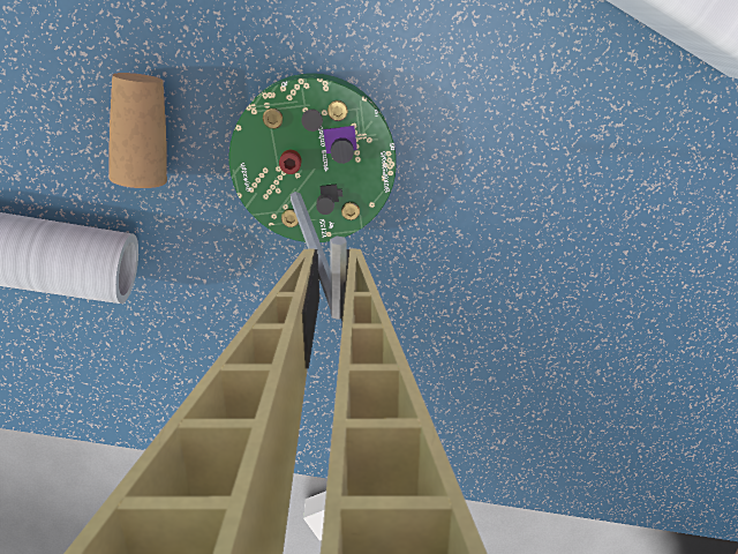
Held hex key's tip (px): (295, 196)
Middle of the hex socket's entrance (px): (289, 164)
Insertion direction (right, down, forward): [-0.05, -0.44, 0.90]
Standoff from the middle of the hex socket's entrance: 26.8 mm
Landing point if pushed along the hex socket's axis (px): (301, 169)
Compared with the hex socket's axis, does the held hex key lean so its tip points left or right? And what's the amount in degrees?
Left, 16 deg
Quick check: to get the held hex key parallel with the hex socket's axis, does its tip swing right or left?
Right
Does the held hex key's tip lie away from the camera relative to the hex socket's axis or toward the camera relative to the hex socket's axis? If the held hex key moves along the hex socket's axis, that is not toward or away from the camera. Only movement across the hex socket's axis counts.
Away
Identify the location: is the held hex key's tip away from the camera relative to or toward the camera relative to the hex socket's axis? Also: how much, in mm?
Away, 0.8 mm
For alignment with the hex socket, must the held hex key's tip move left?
Yes
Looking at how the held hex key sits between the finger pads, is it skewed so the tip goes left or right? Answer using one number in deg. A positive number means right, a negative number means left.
-16
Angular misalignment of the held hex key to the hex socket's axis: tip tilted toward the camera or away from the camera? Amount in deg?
Toward, 7 deg
